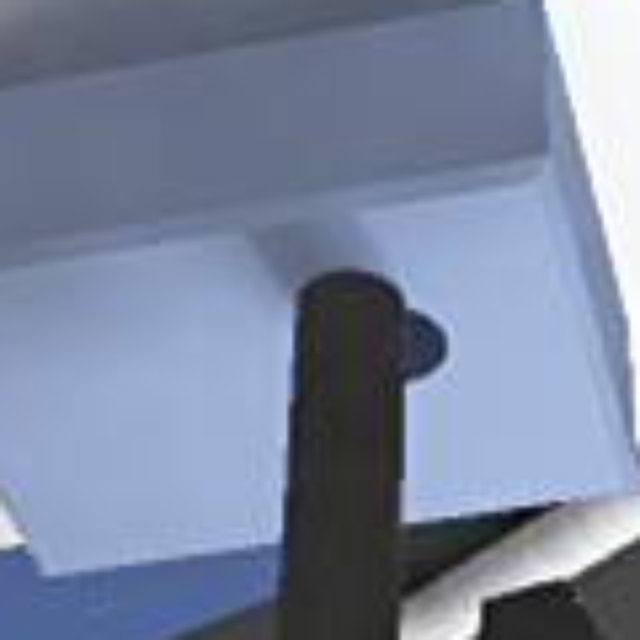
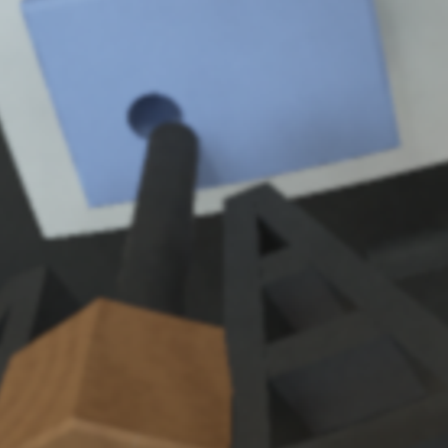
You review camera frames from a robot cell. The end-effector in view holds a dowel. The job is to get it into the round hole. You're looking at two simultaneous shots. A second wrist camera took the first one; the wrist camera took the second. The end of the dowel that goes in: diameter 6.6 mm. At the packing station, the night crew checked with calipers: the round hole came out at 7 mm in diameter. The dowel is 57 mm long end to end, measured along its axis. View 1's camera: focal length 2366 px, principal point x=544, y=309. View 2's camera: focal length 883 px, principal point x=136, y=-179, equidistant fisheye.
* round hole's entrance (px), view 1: x=390, y=346
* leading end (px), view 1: x=351, y=307
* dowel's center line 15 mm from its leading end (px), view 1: x=343, y=510
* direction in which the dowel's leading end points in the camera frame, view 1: [-0.02, -0.75, 0.67]
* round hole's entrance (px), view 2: x=155, y=118
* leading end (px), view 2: x=173, y=144
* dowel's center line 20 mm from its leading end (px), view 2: x=160, y=235
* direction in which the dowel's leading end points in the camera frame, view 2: [0.11, -0.14, 0.98]
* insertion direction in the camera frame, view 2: [0.10, -0.17, 0.98]
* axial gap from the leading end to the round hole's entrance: 0 mm
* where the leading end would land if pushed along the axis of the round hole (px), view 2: x=173, y=143
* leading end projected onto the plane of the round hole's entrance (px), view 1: x=351, y=304
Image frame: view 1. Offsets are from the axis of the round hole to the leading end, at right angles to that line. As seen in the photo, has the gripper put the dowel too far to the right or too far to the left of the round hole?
It has put it too far to the left.
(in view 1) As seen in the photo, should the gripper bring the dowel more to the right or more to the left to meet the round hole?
It should bring it more to the right.
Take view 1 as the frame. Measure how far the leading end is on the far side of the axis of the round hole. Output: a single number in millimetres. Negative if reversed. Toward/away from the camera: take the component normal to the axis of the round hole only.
-4
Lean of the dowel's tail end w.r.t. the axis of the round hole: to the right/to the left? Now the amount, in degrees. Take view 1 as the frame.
0.2° right
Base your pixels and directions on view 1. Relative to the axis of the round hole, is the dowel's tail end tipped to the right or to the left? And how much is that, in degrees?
0.2° right
